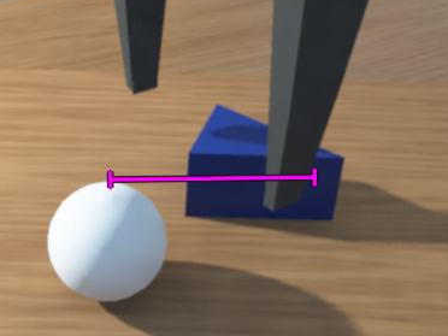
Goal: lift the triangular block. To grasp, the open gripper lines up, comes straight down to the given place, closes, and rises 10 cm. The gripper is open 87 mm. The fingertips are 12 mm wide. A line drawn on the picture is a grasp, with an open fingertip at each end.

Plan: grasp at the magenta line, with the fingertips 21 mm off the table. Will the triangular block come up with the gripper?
No.
